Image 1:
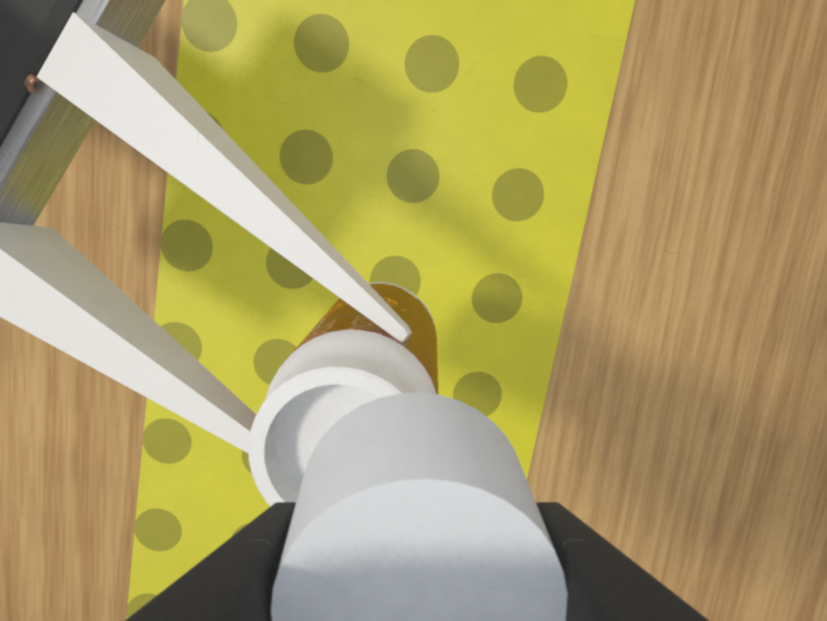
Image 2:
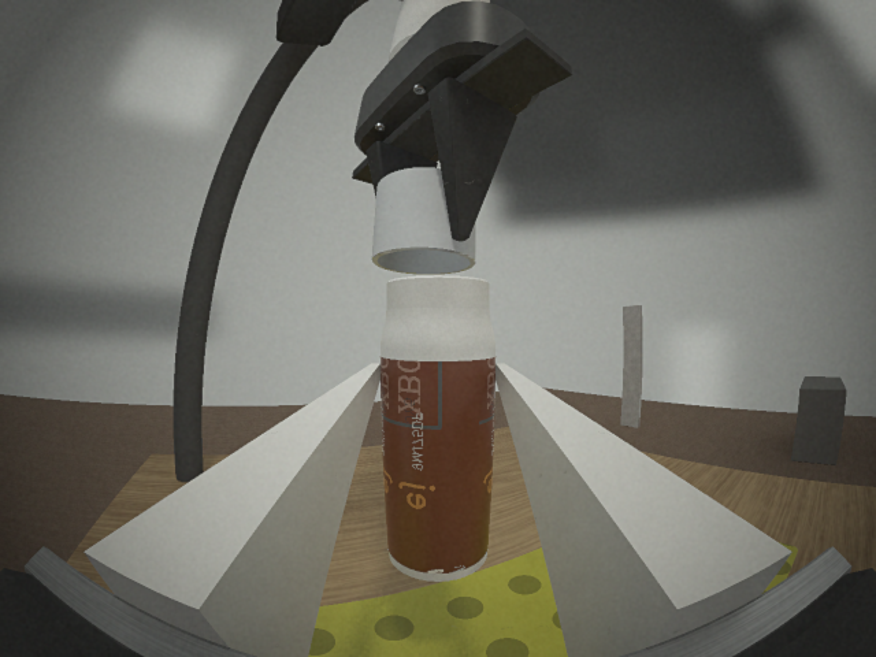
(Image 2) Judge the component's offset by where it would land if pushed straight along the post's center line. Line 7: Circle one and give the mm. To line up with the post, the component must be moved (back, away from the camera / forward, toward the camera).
Forward, toward the camera, 15 mm
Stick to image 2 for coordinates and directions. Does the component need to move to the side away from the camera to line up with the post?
No
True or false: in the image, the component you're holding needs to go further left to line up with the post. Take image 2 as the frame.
False
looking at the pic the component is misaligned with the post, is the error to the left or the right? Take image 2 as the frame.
to the left
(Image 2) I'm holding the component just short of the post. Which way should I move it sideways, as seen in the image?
Right.
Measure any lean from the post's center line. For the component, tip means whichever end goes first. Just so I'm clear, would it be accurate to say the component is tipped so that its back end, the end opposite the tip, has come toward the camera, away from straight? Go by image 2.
No
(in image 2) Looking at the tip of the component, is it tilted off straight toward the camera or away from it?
Toward
